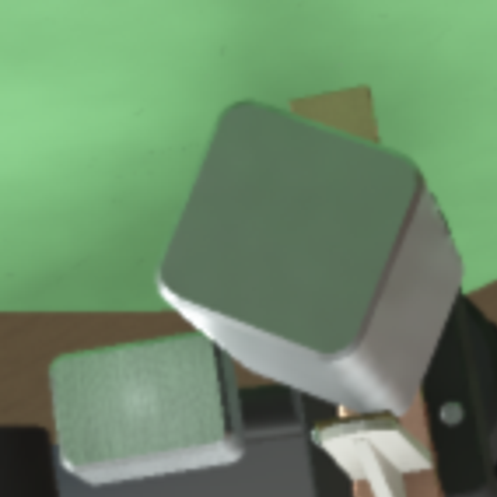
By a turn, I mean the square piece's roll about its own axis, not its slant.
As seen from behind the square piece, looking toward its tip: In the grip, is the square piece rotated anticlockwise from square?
yes
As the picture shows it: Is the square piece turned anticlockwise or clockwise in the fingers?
clockwise
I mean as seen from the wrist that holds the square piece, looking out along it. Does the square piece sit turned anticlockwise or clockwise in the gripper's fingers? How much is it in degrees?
31 degrees anticlockwise
